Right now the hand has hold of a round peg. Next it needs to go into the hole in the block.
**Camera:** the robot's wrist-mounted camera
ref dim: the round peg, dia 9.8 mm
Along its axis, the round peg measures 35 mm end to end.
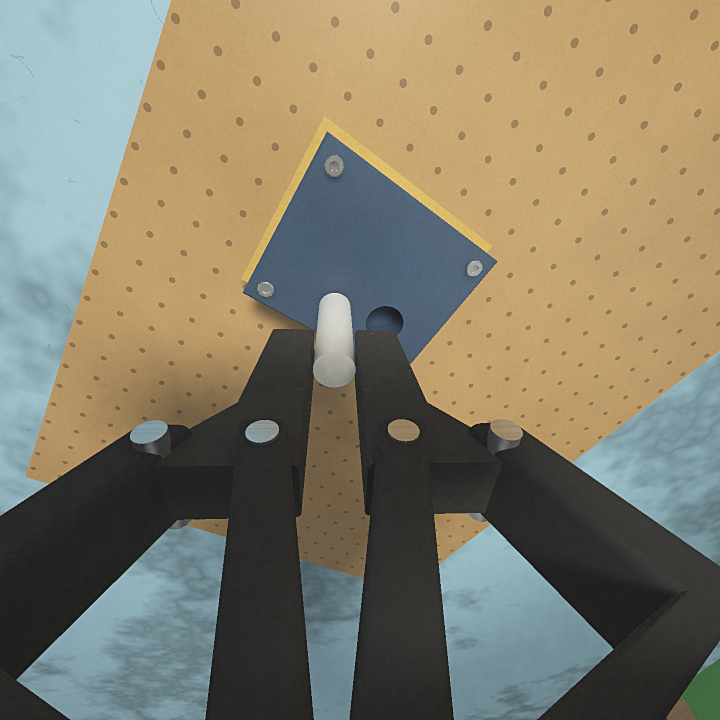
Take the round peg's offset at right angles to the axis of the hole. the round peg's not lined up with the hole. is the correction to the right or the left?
to the right
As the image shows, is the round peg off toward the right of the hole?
No
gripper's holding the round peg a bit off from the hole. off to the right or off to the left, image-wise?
to the left
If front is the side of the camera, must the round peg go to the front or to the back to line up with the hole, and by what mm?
To the back, 8.7 mm.
